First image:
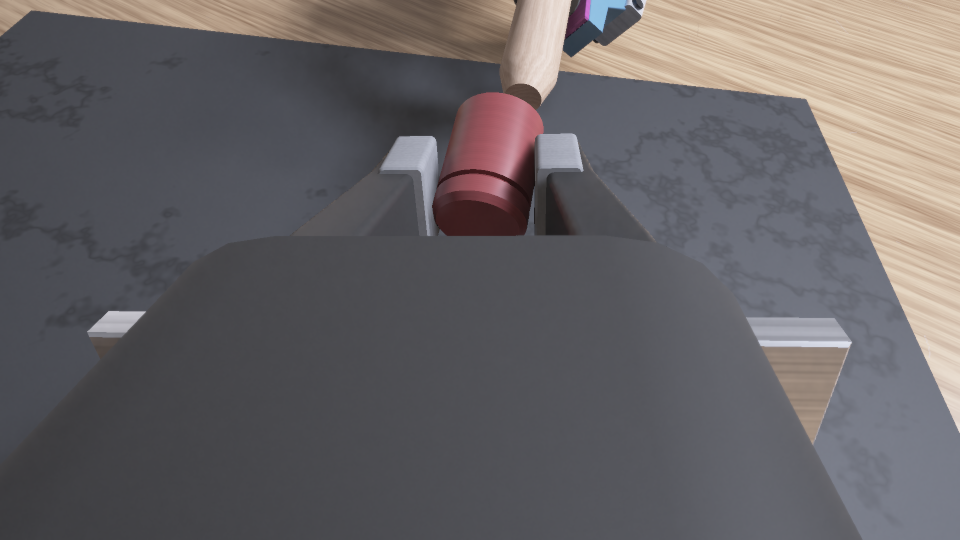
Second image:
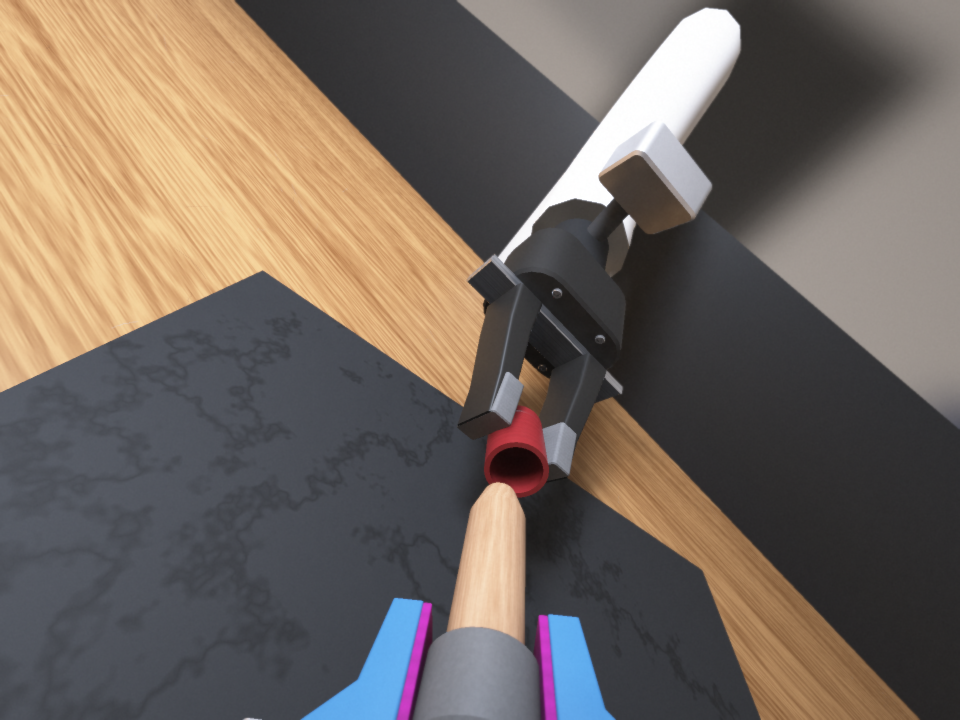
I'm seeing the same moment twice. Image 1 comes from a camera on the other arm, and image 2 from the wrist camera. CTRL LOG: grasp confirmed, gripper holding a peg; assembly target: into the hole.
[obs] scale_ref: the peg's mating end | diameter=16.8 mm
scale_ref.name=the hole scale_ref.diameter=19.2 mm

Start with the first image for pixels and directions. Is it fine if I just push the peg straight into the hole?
Not yet. Tilt the peg's back end 2.7° nearer to the camera, pivoting on its leading end. Move the peg 4.6 mm to the left and 3.1 mm nearer to the camera. Then push it straight in.
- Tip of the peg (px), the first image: (522, 98)
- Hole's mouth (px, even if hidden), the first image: (499, 126)
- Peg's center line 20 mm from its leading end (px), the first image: (532, 52)
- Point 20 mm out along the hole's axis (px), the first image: (511, 72)
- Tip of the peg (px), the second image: (499, 496)
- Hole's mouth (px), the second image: (516, 470)
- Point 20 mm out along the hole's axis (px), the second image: (517, 509)
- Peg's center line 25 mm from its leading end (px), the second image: (493, 561)
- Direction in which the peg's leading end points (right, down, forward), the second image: [0.12, -0.34, 0.93]
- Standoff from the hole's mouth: 14.5 mm
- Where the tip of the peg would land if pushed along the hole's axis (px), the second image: (500, 469)
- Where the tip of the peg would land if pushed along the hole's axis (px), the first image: (514, 137)
